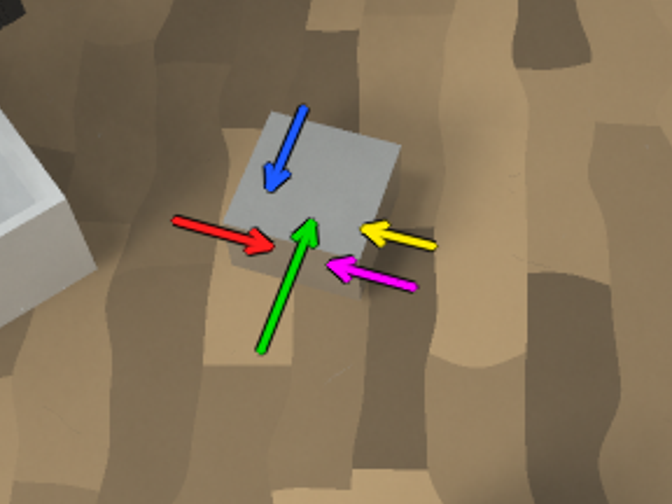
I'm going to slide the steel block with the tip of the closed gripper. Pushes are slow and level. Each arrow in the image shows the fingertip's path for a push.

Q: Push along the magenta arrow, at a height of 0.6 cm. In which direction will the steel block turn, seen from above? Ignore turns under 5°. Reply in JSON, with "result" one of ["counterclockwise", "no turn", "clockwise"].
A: {"result": "clockwise"}
